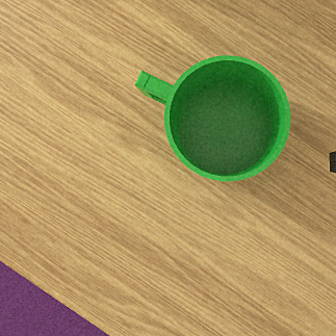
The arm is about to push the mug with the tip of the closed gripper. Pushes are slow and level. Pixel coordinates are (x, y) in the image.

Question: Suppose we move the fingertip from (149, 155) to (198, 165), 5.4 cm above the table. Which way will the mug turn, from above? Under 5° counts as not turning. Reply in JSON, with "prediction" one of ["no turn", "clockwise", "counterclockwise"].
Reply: {"prediction": "counterclockwise"}
